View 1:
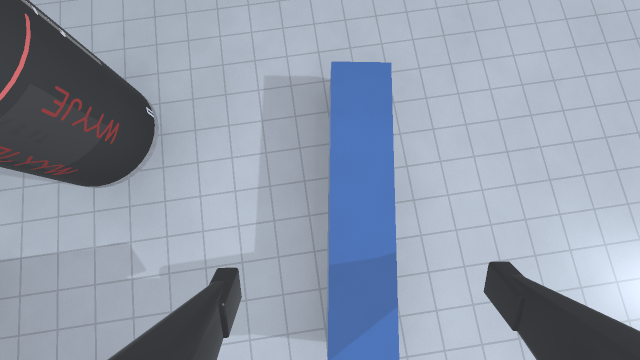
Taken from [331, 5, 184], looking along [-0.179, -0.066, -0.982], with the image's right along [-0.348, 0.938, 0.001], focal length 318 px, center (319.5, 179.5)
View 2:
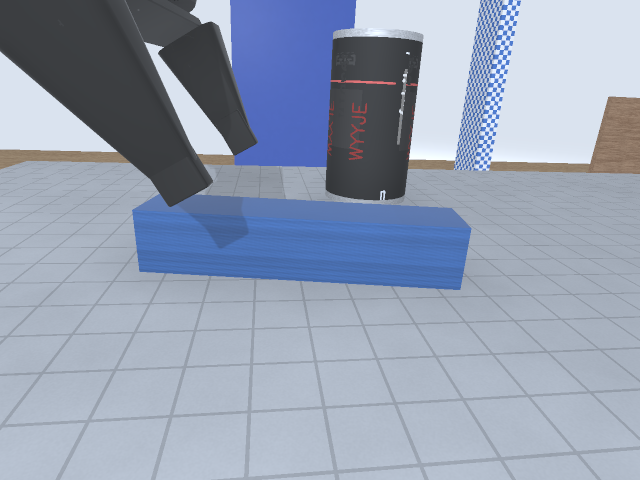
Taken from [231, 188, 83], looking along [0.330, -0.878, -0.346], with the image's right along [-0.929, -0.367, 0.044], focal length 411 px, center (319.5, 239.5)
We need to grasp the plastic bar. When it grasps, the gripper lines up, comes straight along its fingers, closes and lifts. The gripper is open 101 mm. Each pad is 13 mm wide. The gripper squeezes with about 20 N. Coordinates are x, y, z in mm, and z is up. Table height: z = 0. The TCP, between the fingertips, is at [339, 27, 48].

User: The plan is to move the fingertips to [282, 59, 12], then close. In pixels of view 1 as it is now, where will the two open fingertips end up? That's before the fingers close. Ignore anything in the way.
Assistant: [351, 194] and [535, 190]

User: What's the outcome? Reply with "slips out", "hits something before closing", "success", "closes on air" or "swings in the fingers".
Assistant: hits something before closing
